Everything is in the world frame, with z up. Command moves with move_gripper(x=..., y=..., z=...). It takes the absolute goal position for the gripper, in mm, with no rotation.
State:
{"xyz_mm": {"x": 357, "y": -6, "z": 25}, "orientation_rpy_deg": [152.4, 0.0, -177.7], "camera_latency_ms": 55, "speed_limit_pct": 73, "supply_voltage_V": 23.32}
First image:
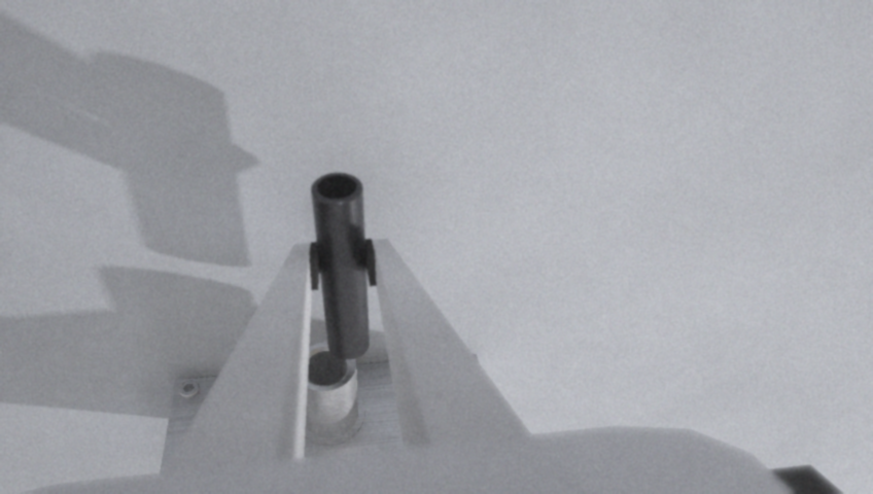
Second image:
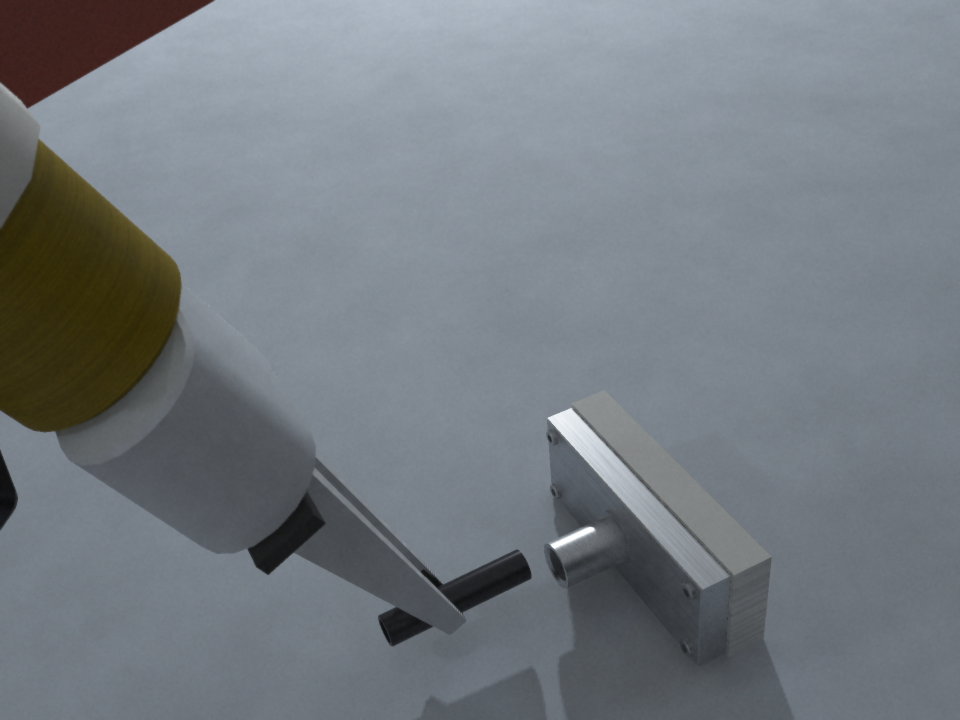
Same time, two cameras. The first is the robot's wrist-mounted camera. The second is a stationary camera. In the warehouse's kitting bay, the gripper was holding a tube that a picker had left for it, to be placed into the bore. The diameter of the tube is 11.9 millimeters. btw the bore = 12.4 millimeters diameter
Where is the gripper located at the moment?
{"x": 357, "y": -6, "z": 25}
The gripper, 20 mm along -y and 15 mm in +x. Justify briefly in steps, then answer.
Now at {"x": 357, "y": -6, "z": 25}
Move by {"x": 15, "y": -20, "z": 0}
x: 357 + 15 = 372
y: -6 - 20 = -26
z: 25 + 0 = 25
Answer: move_gripper(x=372, y=-26, z=25)
